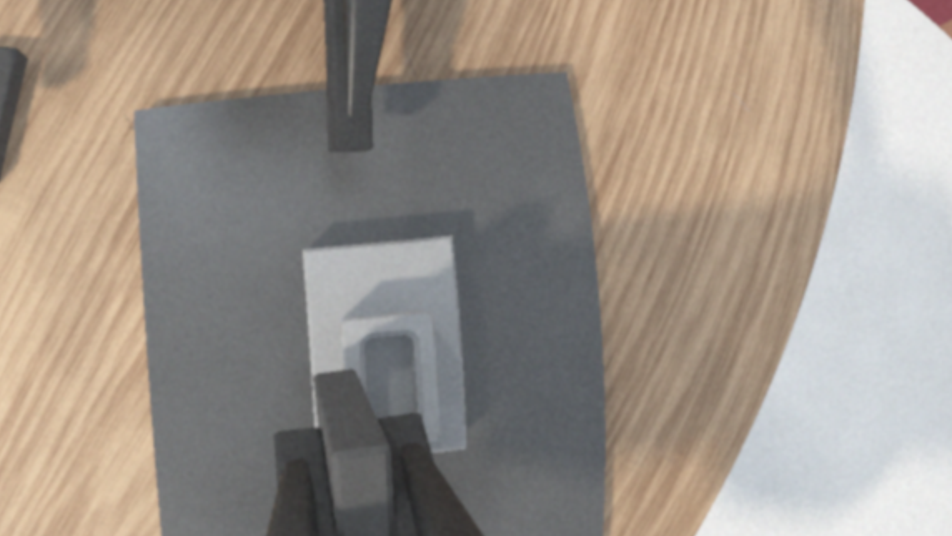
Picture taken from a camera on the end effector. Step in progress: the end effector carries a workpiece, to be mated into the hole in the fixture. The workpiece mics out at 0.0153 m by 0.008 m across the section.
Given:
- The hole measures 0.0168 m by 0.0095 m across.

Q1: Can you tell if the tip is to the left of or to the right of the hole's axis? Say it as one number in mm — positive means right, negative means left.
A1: -10.2
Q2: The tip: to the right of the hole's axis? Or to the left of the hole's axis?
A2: left
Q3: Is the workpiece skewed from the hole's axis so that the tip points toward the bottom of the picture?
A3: no
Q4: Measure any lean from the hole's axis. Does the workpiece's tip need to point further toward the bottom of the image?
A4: Yes
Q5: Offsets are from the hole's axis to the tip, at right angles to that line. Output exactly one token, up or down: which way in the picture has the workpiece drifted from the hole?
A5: down
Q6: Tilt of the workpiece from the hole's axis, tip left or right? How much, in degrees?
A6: 4° left
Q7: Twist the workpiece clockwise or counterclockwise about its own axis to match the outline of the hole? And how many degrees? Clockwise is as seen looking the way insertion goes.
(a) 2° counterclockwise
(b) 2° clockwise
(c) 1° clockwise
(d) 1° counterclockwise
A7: b
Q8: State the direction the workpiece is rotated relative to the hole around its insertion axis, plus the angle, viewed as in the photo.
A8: counterclockwise, 2°
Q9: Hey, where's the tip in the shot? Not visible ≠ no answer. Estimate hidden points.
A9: [337, 408]
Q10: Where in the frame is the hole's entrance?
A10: [392, 381]
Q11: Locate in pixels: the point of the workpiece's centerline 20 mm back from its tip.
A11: [350, 453]
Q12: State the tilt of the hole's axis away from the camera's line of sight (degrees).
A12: 10
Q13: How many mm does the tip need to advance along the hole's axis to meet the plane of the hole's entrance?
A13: Hard to tell when looking along the axis: probably 0 to 7 mm. A side view would help.
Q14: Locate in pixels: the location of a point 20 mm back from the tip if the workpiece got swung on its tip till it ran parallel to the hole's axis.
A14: [342, 429]
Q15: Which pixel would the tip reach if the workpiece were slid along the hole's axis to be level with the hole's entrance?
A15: [337, 406]
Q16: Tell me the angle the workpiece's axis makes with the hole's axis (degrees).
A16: 12
